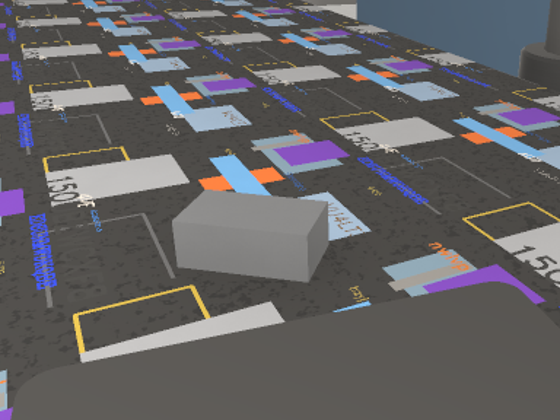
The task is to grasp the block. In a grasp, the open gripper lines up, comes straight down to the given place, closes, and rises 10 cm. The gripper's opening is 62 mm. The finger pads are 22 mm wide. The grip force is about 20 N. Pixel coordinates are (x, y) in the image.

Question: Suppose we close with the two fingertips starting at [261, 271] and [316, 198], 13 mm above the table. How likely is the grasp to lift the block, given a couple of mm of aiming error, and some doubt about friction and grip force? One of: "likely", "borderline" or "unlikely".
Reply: likely
